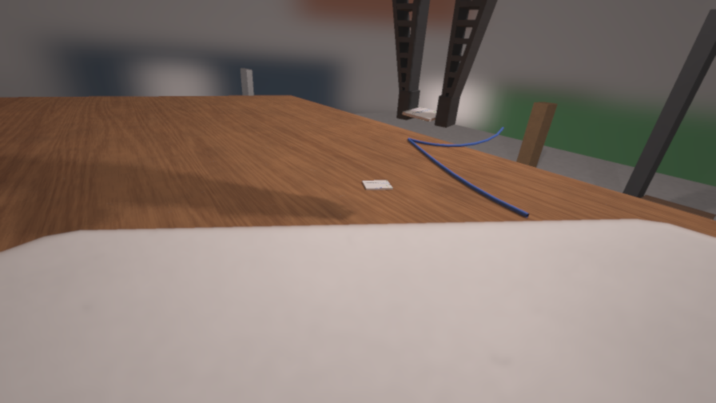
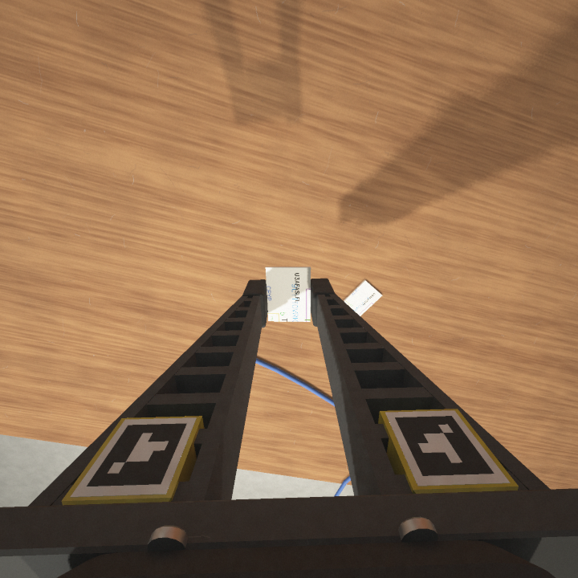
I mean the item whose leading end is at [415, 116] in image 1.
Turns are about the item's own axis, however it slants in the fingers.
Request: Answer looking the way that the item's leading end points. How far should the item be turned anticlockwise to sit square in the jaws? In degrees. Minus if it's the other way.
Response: -4
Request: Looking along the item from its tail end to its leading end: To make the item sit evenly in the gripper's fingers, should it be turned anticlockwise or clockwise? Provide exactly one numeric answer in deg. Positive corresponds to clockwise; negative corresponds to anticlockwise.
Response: 4
